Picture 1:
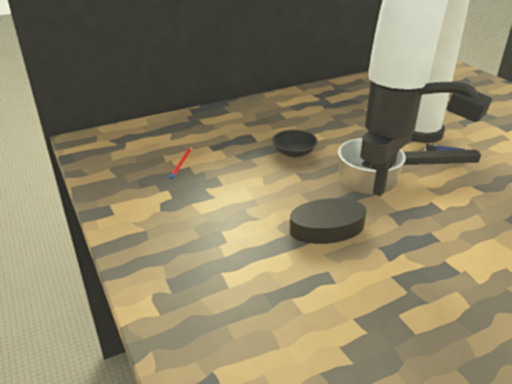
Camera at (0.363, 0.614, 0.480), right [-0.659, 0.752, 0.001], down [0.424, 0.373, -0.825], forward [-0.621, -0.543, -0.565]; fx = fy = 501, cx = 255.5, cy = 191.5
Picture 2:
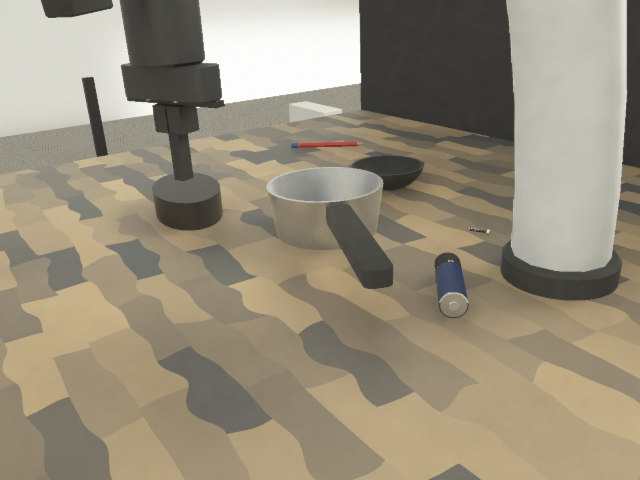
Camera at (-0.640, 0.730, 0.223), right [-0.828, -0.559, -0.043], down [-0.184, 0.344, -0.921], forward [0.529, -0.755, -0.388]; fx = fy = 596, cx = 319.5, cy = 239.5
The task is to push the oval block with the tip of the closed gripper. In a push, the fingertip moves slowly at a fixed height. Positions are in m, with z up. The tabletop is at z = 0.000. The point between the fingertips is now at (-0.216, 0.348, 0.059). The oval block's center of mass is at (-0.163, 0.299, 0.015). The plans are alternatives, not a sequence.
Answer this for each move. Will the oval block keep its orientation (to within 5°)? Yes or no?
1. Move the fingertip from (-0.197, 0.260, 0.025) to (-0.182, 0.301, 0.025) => No
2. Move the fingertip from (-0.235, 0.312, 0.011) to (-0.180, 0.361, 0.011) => No
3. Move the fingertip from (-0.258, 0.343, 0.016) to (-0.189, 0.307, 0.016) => Yes
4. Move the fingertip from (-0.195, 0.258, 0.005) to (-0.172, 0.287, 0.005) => Yes
